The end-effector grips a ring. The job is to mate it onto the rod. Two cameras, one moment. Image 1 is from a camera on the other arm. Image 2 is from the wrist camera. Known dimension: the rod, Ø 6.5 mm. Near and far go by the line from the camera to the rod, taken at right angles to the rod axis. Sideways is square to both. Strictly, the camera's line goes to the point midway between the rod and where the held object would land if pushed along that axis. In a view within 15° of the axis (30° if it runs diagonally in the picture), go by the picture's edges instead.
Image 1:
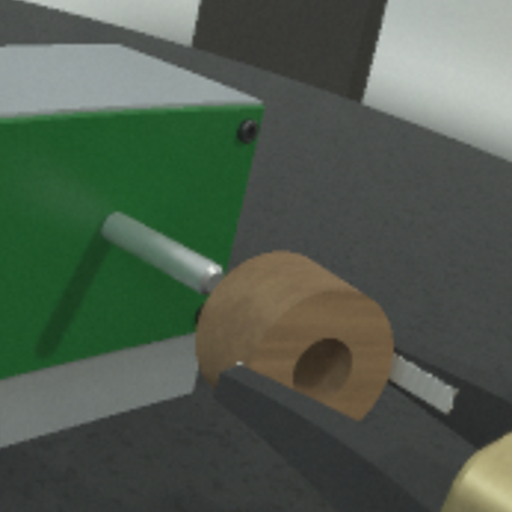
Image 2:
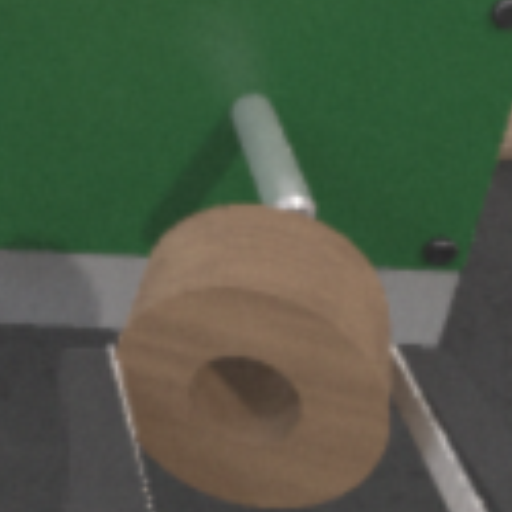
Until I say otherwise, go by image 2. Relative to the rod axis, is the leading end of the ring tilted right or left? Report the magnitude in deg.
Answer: 14.8° right
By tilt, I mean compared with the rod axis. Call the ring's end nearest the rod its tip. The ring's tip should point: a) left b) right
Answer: a
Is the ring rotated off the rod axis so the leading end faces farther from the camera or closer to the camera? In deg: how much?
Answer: 11.9° farther
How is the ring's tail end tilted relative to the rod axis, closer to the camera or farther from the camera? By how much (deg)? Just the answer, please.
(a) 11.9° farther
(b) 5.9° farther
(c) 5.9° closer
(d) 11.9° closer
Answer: d
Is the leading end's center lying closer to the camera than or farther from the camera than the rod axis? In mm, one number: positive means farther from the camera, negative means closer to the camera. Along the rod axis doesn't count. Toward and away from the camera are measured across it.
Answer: -5.5
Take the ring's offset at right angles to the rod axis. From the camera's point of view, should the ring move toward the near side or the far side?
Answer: Toward the far side.
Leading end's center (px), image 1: (266, 327)
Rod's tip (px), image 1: (214, 282)
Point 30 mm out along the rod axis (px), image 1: (334, 352)
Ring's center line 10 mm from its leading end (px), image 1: (297, 350)
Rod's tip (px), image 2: (294, 219)
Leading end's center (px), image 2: (261, 307)
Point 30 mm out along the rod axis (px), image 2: (356, 377)
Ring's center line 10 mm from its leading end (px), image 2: (252, 356)
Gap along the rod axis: 20.9 mm
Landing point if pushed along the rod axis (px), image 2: (229, 205)
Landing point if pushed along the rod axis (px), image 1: (183, 279)
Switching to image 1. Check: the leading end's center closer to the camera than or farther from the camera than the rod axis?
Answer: Closer
